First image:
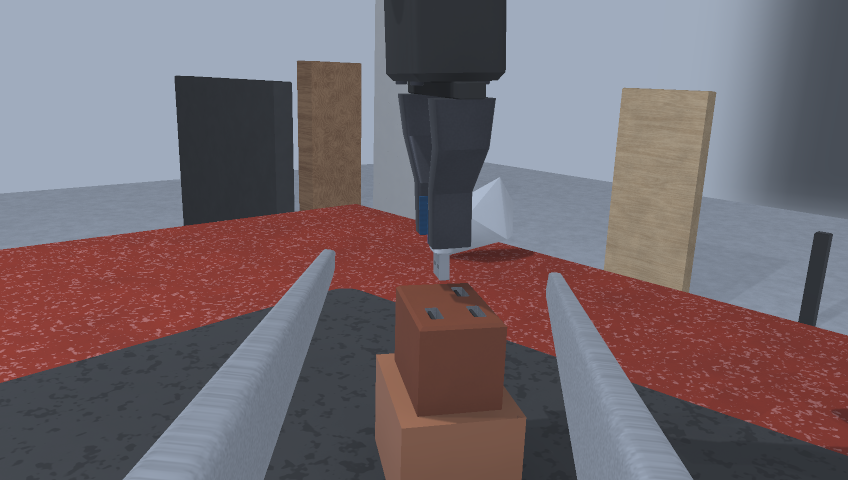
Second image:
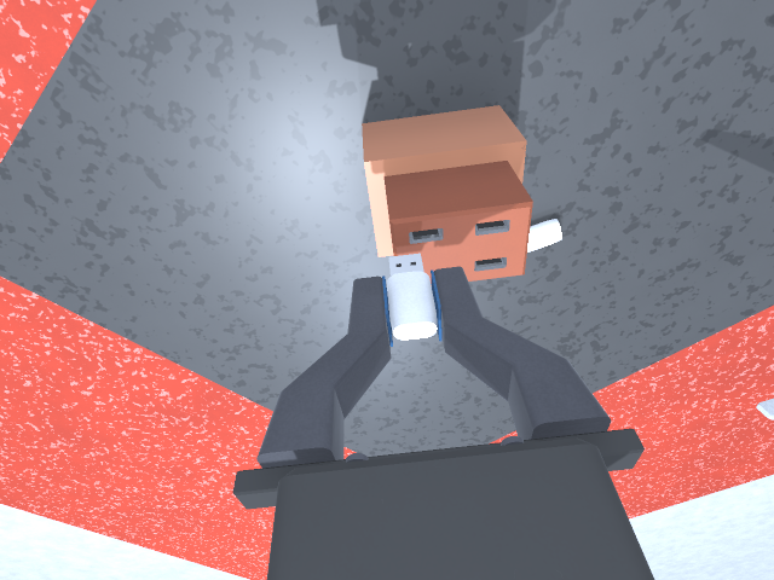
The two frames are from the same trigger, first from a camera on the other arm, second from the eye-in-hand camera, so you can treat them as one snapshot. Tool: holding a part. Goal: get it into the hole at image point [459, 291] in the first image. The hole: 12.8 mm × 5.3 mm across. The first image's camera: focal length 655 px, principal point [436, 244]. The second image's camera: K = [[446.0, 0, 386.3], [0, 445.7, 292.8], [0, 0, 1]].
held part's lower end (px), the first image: [441, 276]
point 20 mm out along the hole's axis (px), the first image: [461, 247]
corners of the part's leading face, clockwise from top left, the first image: [433, 273], [443, 272], [449, 280], [439, 280]
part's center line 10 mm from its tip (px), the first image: [441, 254]
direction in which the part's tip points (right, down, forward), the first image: [0.01, 0.97, 0.25]
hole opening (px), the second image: [426, 236]
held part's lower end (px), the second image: [405, 259]
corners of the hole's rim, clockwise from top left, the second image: [408, 232], [443, 227], [443, 239], [409, 244]
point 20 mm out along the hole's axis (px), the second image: [433, 268]
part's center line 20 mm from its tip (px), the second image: [410, 296]
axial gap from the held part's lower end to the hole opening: 4.4 mm
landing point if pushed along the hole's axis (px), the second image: [404, 252]
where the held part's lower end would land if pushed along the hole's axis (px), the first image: [441, 285]
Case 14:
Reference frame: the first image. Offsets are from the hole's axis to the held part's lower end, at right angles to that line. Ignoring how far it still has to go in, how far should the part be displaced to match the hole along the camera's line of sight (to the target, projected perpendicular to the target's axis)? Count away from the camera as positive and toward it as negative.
-7.0 mm
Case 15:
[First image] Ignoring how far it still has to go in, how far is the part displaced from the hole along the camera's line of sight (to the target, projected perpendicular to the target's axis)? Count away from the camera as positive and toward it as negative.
+7.0 mm
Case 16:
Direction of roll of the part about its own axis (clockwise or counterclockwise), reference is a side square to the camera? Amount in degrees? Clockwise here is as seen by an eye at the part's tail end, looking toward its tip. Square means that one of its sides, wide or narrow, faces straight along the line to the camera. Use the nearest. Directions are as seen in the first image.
13.4° counterclockwise
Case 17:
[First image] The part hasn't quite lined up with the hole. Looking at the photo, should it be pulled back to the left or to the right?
It should be pulled back to the right.
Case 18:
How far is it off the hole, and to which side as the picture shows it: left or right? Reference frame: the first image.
8.3 mm to the left
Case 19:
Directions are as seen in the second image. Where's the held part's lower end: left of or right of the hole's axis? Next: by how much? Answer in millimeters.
9.4 mm left
